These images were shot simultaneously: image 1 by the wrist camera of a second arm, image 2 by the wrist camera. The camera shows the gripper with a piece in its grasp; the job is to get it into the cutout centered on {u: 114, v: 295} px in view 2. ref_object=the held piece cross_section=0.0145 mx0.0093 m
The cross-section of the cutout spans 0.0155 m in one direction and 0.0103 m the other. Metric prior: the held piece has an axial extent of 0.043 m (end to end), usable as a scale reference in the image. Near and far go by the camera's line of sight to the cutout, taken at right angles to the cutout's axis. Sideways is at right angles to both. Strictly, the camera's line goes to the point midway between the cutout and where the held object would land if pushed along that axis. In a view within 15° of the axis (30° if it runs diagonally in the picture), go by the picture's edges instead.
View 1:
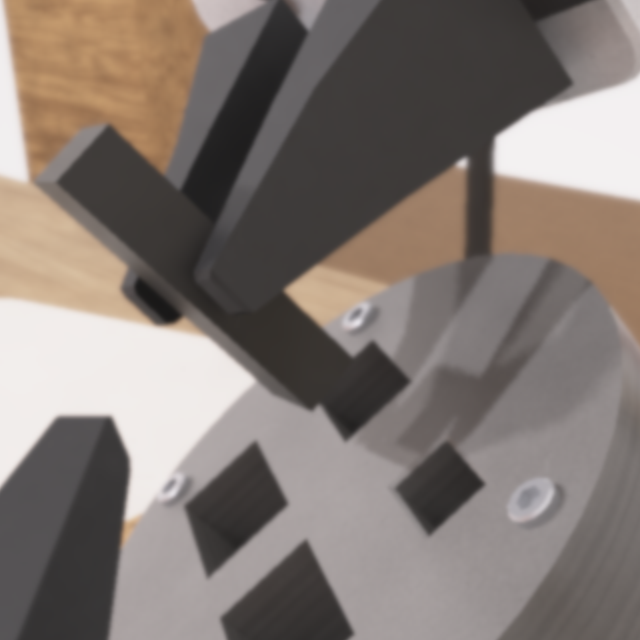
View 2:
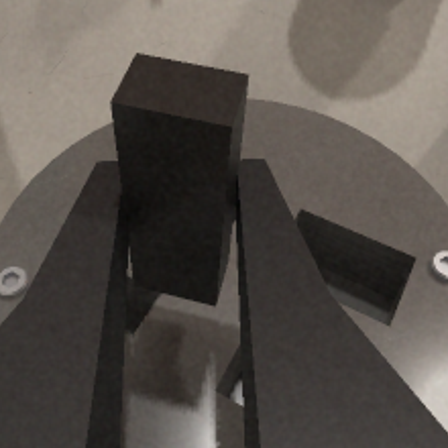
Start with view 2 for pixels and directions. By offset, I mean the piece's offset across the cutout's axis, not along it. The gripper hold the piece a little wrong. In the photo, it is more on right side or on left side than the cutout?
Right side
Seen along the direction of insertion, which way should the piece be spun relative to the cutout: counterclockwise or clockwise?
It should be spun clockwise.
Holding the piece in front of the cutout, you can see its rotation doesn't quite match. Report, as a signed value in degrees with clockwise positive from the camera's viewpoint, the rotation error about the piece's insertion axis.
-14 degrees
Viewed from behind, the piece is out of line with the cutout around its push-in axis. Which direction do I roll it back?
Clockwise
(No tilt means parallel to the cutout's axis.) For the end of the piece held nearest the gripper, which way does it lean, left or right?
right
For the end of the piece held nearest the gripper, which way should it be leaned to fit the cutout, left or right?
left
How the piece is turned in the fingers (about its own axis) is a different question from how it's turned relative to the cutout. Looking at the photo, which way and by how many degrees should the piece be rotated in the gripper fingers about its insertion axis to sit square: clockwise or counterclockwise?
counterclockwise, 15°
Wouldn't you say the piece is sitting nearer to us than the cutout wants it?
Yes
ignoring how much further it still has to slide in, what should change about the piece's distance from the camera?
make it farther
